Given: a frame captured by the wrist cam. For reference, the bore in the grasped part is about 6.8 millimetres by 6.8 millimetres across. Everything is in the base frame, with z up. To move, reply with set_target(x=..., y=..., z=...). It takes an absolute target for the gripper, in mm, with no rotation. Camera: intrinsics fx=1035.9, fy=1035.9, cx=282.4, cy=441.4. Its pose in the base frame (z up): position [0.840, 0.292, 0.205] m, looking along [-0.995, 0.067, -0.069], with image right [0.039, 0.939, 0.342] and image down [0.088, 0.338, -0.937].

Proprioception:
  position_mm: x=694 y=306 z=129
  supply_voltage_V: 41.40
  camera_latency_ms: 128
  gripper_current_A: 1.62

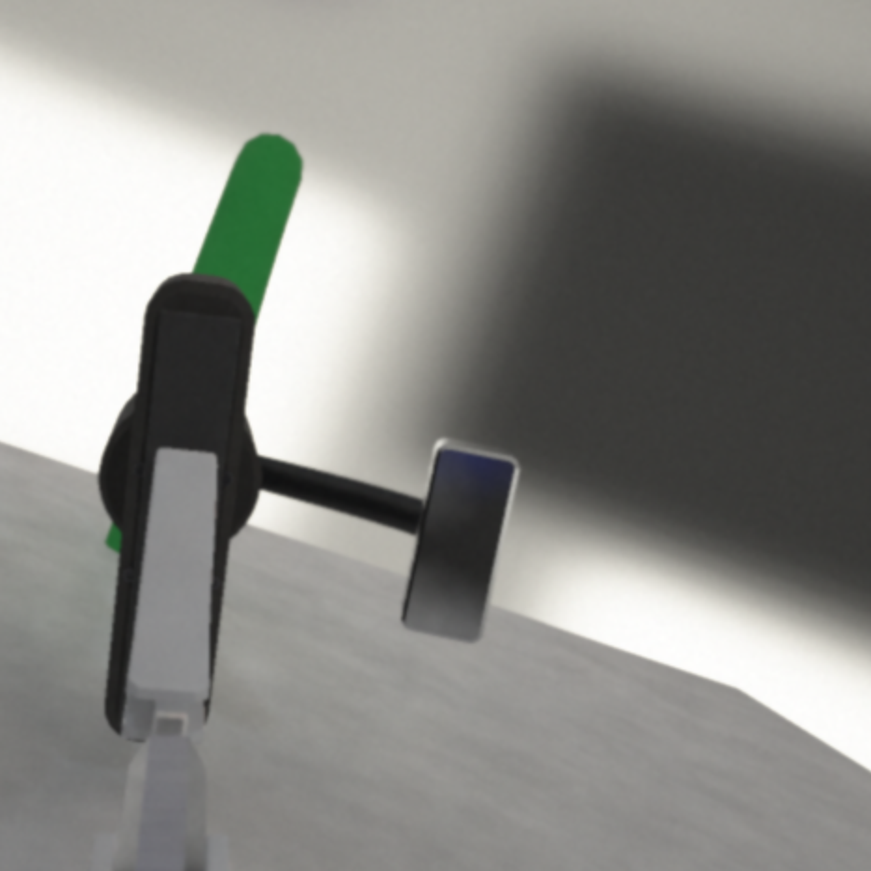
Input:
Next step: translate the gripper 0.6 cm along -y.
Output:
set_target(x=694, y=300, z=129)

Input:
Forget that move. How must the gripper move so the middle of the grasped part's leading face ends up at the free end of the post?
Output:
set_target(x=684, y=305, z=131)
